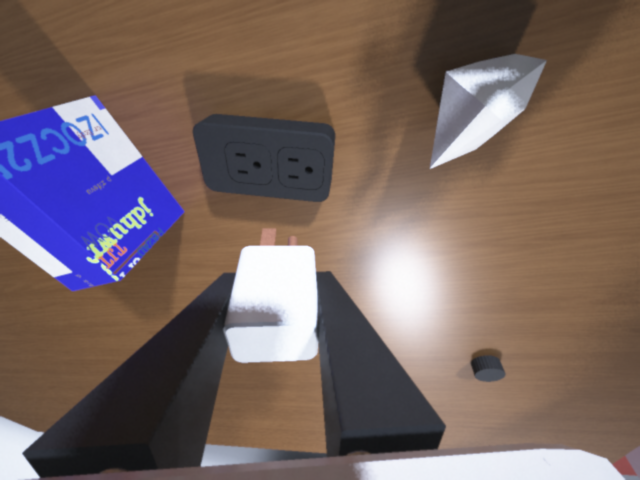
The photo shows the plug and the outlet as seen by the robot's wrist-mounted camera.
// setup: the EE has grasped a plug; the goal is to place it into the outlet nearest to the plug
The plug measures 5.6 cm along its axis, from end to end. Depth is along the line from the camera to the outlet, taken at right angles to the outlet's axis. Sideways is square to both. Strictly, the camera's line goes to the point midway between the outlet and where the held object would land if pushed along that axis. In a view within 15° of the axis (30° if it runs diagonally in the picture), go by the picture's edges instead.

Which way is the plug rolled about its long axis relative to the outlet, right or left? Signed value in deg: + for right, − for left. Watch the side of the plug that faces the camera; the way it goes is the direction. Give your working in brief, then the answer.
Across its tip, its midline runs from (264, 239) to (297, 239)
Matched to the outlet, that would run from (264, 239) to (297, 239)
So it's rolled about 0°
Answer: 0
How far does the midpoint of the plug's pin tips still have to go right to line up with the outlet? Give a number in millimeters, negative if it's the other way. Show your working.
Tip at (280, 239), outlet at (300, 169)
Gap along the axis ≈ 73.1 mm
Pushed straight in, it lands at (304, 175)
Its miss has a component of 5.3 px right
Scale that way ≈ 1.44 px/mm
Offset = 5.3 / 1.44 = 3.7 mm
Answer: -3.7
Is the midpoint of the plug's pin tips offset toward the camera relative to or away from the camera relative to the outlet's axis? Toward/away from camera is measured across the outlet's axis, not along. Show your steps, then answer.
Tip at (280, 239), outlet at (300, 169)
Gap along the axis ≈ 73.1 mm
Pushed straight in, it lands at (304, 175)
Its miss has a component of 3.8 px away from the camera
Scale that way ≈ 1.3 px/mm
Offset = 3.8 / 1.3 = 2.9 mm
Answer: away
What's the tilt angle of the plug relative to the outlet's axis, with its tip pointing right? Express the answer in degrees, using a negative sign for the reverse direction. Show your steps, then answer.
Tip at (280, 239)
50 mm back along its center line: (274, 329)
If it were straight, that would be at (249, 326)
The difference has a component of 24.8 px right
At about 2.84 px/mm, that's 24.8 / 2.84 = 8.7 mm
Its back end leans asin(8.7 / 50) = 10° that way, so its tip points left
Answer: -10
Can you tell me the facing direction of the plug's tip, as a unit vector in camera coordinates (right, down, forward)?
[-0.07, -0.64, 0.76]
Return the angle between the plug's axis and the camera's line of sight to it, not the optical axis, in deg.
40 deg
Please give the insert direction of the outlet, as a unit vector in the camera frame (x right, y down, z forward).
[0.11, -0.62, 0.78]
